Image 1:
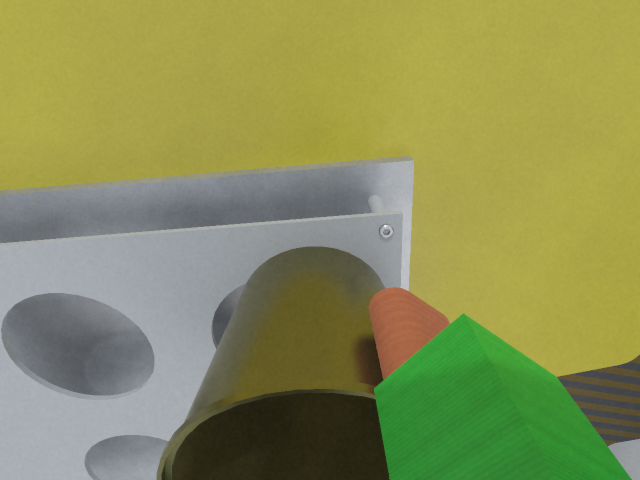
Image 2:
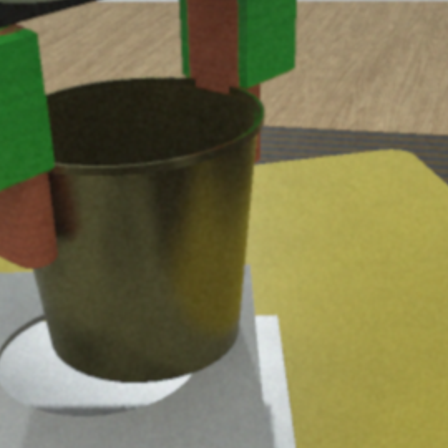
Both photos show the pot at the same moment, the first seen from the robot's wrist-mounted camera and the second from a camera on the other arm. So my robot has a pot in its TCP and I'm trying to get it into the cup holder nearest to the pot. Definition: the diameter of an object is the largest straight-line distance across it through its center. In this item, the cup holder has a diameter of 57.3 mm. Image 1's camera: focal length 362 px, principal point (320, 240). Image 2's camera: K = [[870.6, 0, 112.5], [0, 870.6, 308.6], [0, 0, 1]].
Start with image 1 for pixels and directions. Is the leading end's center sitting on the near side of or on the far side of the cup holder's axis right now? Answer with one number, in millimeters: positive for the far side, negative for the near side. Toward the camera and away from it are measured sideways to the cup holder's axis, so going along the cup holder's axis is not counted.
-13.8
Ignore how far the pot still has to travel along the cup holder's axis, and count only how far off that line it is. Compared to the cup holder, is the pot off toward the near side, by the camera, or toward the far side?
Toward the near side, 13.8 mm.
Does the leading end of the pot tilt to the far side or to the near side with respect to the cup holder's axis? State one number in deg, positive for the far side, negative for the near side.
0
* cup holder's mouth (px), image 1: (285, 336)
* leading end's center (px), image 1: (314, 309)
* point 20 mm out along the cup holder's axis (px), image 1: (281, 377)
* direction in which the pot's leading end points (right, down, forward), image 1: [-0.02, -0.47, 0.88]
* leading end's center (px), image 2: (144, 327)
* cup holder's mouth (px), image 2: (97, 352)
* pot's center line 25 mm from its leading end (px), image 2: (138, 250)
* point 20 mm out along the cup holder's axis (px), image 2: (90, 290)
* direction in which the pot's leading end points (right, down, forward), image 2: [0.08, 0.86, 0.51]
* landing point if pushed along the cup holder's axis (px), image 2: (144, 328)
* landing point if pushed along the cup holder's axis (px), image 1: (314, 309)
